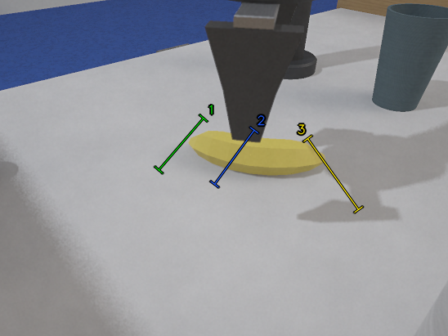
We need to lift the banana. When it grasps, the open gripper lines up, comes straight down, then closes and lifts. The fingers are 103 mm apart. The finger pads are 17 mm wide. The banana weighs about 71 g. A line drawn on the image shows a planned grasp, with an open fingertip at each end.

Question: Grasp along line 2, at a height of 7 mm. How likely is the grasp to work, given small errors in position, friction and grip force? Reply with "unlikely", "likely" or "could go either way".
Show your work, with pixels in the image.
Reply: Open fingertips: [214, 184] and [254, 130]
Way in: clear.
The fingers overlap it by 22 mm from their tips.
Width at the pads: 34 mm
Once gripped, the pads press on it head-on.
Weight: about 71 g
Center of mass: [252, 153], 18 mm horizontally from the middle of where it's gripped
The pads can hold that.
Answer: likely
